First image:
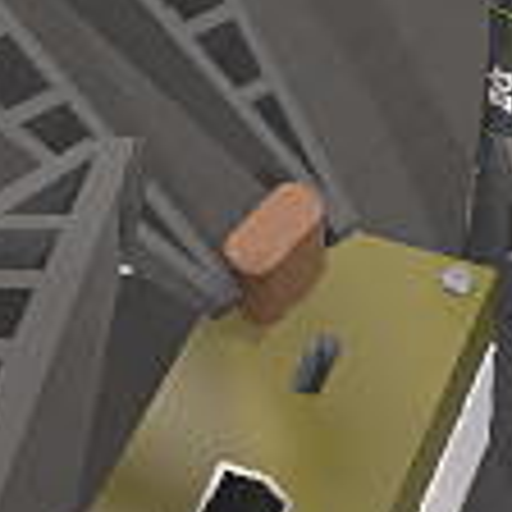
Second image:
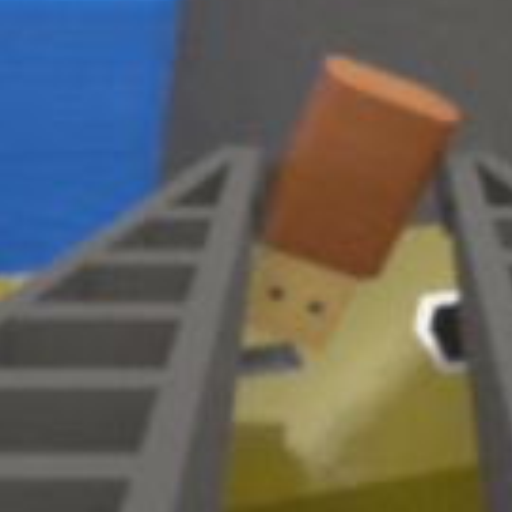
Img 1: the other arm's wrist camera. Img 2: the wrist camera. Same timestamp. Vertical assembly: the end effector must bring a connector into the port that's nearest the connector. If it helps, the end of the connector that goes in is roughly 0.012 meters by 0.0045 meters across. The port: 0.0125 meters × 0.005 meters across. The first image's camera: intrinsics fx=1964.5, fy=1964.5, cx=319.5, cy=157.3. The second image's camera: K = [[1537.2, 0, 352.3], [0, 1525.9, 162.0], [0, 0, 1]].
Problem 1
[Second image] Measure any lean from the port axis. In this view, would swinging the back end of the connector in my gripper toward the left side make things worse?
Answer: No
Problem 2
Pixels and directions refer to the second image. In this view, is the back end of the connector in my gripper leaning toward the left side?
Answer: No
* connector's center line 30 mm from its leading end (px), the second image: [374, 125]
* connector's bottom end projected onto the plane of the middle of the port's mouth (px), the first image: [286, 353]
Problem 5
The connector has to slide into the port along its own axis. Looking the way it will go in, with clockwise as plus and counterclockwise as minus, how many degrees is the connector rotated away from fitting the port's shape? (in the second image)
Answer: +21°
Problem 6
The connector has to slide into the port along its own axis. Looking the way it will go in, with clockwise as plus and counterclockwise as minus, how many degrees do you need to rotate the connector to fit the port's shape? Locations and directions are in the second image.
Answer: -21°
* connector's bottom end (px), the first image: [284, 311]
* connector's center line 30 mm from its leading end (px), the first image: [275, 241]
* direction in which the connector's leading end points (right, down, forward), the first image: [0.03, 0.44, 0.90]
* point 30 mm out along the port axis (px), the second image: [287, 184]
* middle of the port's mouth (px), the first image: [316, 364]
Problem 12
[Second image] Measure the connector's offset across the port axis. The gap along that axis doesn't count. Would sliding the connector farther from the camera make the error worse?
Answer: No
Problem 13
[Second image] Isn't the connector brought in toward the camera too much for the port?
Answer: Yes
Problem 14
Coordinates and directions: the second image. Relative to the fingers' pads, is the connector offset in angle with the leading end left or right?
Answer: left
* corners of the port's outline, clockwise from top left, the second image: [202, 354], [291, 341], [304, 367], [214, 381]
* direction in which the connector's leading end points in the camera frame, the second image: [-0.40, 0.84, 0.36]
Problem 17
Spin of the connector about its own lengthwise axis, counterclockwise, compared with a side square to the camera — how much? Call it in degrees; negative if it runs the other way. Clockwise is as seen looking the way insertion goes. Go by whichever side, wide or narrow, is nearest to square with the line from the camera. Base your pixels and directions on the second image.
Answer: 14
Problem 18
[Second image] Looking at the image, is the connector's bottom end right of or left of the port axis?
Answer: right
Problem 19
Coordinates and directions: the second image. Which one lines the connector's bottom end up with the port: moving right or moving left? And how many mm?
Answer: left, 2 mm
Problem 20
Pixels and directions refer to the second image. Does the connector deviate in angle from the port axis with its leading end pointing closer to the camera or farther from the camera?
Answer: closer
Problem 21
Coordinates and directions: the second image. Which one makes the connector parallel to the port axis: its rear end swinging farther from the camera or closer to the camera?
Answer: closer
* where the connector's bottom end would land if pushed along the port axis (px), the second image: [264, 392]
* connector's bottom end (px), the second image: [277, 328]
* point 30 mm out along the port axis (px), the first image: [312, 248]
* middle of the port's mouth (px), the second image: [253, 361]
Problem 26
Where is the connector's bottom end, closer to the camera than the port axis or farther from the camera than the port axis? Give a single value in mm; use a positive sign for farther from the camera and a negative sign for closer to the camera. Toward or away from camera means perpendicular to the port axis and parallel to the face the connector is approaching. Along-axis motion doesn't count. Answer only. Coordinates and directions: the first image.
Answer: 3
